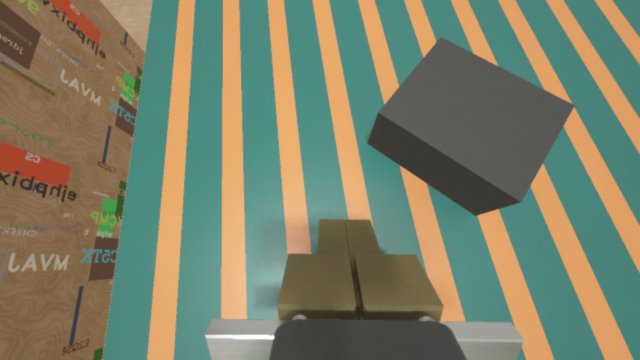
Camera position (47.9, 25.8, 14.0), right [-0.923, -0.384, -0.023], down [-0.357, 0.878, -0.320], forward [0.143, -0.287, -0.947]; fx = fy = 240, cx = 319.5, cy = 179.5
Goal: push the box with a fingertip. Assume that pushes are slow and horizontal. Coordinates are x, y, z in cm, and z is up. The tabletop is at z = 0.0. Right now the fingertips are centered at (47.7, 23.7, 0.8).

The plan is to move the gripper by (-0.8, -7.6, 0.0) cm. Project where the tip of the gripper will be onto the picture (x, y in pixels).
(398, 117)

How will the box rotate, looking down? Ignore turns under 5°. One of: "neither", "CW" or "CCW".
CW
